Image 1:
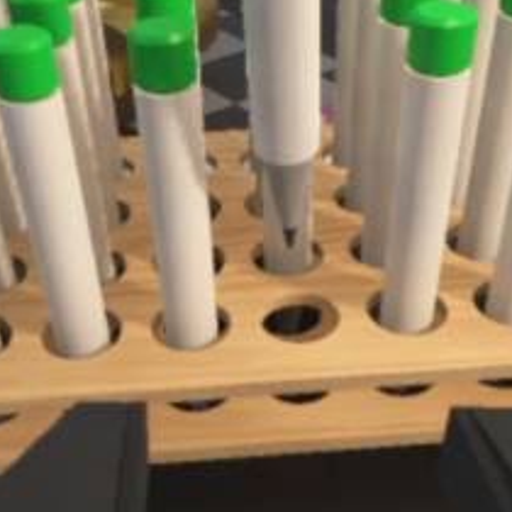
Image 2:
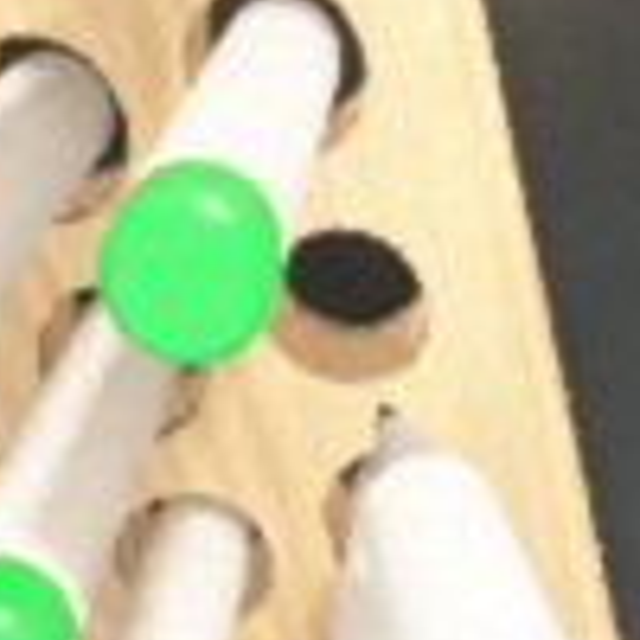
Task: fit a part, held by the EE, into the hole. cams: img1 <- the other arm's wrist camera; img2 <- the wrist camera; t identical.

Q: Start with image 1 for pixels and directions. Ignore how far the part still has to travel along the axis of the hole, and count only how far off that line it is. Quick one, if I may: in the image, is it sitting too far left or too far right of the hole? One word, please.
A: left
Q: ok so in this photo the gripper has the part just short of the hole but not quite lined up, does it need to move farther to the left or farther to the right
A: farther to the right
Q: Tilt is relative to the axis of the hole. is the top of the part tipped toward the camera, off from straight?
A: yes
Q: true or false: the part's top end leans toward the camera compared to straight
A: true
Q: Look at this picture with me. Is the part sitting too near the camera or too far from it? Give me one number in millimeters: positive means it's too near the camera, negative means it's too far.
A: +4.8 mm
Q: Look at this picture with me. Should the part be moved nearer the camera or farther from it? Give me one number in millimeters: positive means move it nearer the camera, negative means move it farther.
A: -4.8 mm
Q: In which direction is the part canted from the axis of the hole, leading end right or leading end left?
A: Right
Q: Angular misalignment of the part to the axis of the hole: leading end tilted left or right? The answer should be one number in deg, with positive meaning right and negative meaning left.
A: 2
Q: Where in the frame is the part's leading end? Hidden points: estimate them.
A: (290, 245)
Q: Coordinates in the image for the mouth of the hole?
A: (299, 315)
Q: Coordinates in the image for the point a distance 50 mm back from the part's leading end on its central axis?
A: (281, 18)
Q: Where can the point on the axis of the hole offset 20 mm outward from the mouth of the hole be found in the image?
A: (300, 243)
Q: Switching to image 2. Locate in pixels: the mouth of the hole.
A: (343, 315)
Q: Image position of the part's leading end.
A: (383, 407)
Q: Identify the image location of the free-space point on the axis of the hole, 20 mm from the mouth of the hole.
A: (331, 381)
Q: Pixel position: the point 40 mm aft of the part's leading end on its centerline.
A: (458, 600)
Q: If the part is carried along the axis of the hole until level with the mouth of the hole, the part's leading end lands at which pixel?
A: (390, 329)
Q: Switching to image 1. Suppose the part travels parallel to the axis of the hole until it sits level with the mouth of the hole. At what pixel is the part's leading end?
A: (289, 329)
